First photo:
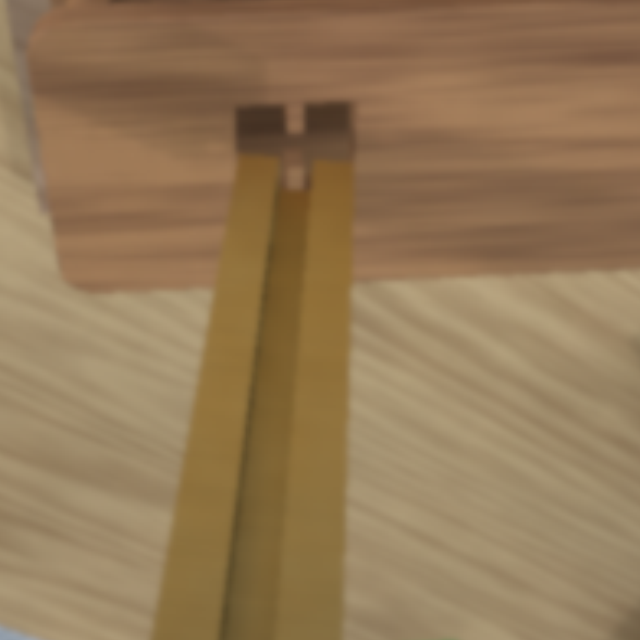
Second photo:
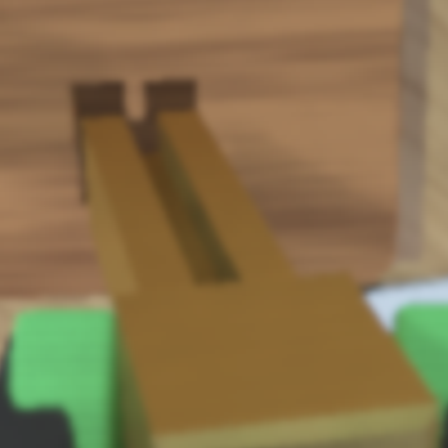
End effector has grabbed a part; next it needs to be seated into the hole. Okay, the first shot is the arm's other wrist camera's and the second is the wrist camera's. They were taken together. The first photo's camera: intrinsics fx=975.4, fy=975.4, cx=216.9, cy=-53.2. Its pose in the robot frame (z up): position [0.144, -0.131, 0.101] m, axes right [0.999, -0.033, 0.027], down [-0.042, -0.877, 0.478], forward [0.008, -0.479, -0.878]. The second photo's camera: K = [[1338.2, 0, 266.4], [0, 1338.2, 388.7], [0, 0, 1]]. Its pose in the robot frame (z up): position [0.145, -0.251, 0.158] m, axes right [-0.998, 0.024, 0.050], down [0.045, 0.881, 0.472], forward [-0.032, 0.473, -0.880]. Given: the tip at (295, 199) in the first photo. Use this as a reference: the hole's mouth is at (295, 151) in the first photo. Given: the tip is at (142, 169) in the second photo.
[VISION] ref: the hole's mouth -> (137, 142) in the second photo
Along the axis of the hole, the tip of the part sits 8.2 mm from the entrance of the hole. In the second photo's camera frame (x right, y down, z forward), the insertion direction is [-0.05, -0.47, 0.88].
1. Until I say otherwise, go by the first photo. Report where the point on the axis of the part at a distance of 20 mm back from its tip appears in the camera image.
(280, 356)

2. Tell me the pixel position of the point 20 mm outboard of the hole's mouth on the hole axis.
(316, 288)

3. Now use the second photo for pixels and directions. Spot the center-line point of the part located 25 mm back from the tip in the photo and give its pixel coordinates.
(180, 259)

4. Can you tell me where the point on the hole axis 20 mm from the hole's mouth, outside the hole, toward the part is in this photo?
(130, 205)

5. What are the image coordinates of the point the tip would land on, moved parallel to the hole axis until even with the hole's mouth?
(145, 145)

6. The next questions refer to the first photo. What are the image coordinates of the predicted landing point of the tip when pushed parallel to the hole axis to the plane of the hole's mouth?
(288, 148)

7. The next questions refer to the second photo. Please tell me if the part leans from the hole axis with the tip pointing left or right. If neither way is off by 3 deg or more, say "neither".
Left

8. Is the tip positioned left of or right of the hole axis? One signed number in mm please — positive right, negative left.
+0.9

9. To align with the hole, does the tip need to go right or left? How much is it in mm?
0.9 mm left
